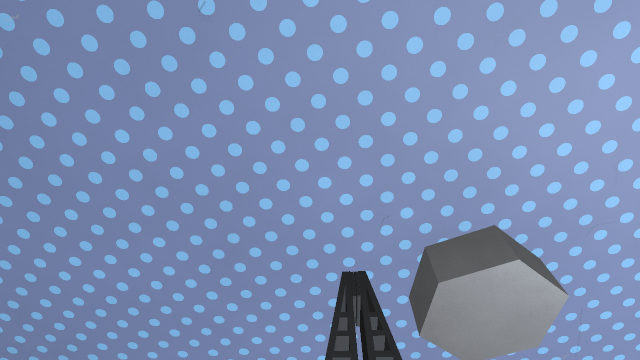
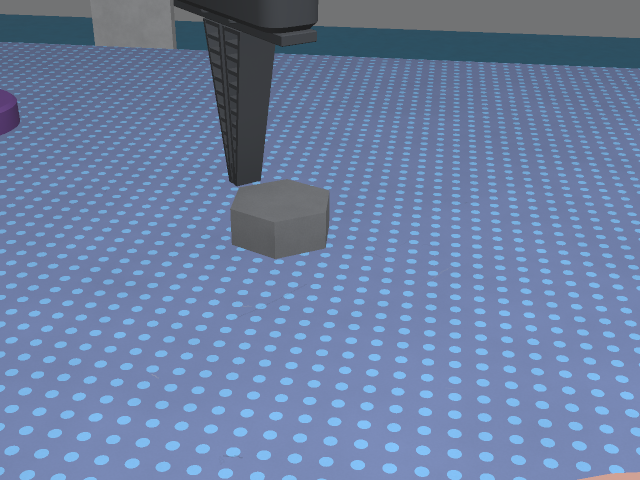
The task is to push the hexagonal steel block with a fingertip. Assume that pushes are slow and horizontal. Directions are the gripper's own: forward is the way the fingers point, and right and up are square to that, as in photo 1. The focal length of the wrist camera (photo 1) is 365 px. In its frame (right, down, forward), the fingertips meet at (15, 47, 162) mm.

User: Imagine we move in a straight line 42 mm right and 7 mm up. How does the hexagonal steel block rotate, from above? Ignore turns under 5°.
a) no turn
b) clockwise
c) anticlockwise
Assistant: b
